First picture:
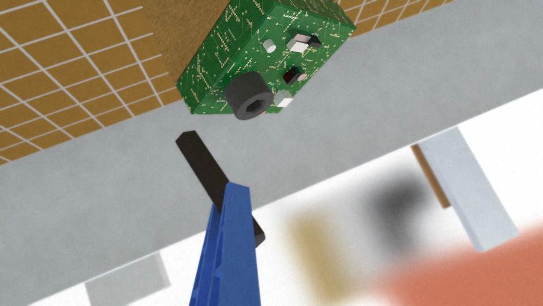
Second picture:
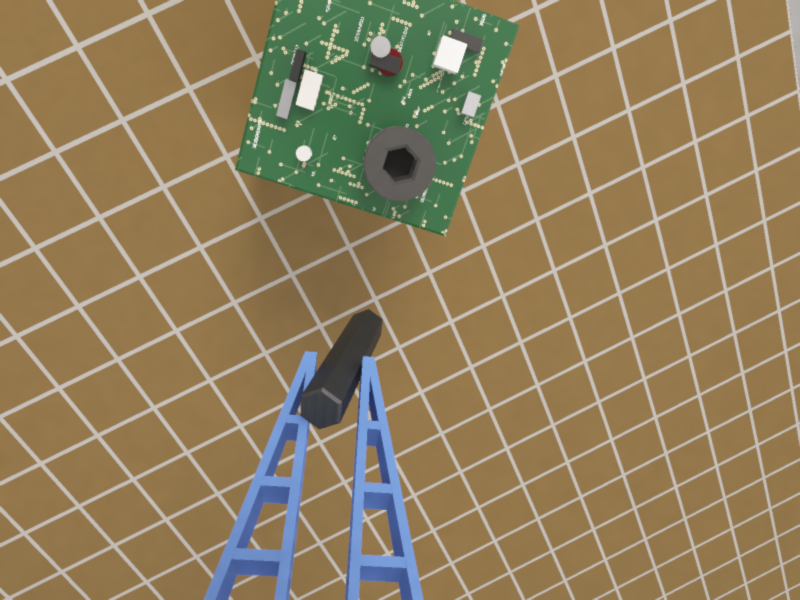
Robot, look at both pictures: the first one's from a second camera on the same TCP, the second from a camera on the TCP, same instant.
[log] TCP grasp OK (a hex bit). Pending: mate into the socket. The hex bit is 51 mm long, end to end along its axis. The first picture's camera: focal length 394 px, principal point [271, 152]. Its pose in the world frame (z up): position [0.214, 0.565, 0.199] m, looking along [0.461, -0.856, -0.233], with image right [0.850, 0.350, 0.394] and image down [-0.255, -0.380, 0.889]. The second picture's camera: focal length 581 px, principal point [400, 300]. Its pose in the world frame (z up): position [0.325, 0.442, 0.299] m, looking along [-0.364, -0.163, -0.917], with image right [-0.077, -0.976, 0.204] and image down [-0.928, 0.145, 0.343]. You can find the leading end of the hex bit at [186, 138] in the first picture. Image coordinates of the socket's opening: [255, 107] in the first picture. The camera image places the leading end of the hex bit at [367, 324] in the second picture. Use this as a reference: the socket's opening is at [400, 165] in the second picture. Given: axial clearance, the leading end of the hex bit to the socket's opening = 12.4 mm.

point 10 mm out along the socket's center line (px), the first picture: [265, 123]
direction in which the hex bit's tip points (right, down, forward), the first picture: [-0.54, -0.69, 0.48]
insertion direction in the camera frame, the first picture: [-0.49, -0.81, 0.32]
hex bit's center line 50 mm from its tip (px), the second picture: [321, 408]
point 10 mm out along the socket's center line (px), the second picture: [402, 168]
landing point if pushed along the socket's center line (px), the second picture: [367, 310]
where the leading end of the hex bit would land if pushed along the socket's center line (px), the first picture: [173, 113]
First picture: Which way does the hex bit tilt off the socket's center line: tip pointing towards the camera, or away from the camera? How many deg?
away, 10°
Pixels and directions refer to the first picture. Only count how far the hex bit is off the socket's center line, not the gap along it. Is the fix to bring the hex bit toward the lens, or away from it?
Away from the lens, 32 mm.
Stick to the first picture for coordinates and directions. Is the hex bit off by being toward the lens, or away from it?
Toward the lens, 32 mm.
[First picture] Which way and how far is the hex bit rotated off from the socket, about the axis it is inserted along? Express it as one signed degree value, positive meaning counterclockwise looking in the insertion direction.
+11°
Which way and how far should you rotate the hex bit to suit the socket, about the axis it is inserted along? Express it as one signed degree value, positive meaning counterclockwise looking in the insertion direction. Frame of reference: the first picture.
-11°
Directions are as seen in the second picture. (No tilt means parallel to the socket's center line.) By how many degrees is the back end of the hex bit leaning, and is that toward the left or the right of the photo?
11°, toward the left.
